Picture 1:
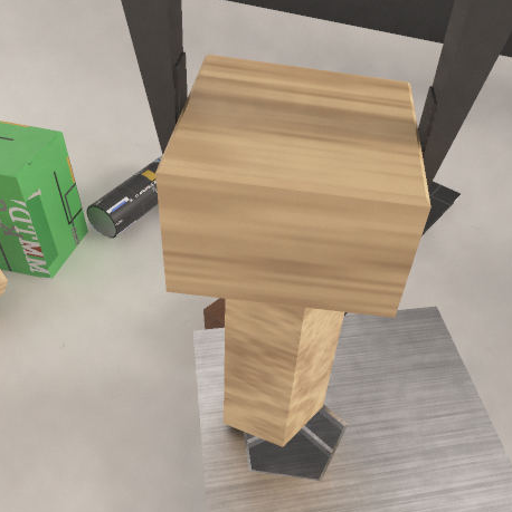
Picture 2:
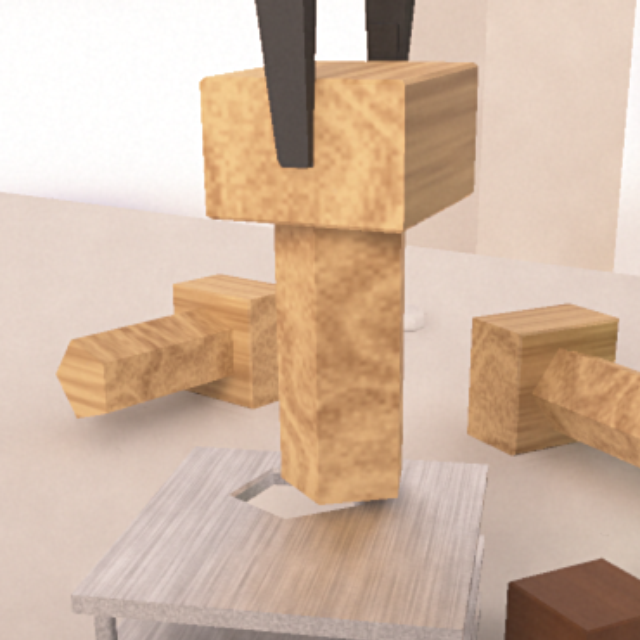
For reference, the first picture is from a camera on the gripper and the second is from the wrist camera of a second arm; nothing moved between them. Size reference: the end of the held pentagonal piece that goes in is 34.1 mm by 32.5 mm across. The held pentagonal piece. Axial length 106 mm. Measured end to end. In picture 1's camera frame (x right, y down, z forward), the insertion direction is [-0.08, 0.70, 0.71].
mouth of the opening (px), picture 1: (291, 432)
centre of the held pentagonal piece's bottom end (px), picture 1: (270, 400)
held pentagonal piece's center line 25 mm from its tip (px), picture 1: (276, 355)
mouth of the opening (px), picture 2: (300, 491)
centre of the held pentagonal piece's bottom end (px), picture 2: (346, 479)
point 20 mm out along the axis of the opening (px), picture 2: (299, 420)
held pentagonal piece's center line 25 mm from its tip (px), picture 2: (346, 392)
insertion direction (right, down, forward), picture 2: [0.01, 0.93, 0.36]
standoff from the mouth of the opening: 2 mm
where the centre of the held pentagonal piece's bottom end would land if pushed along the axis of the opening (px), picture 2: (346, 486)
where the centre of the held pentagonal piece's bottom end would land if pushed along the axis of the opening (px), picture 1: (270, 404)
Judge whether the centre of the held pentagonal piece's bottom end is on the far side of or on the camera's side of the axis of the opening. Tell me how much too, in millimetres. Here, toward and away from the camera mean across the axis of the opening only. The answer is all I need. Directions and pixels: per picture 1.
10 mm to the far side
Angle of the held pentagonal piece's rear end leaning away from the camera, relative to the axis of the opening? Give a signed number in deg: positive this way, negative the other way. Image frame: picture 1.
0
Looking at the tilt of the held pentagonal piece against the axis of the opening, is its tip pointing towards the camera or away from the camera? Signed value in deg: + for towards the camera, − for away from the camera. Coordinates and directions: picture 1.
0
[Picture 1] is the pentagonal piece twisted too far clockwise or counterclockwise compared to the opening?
clockwise
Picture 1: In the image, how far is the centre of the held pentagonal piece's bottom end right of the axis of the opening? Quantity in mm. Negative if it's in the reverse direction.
-8
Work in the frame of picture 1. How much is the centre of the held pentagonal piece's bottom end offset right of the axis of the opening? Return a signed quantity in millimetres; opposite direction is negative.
-8
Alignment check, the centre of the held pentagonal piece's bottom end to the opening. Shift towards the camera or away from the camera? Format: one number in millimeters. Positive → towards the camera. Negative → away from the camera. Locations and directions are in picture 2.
3
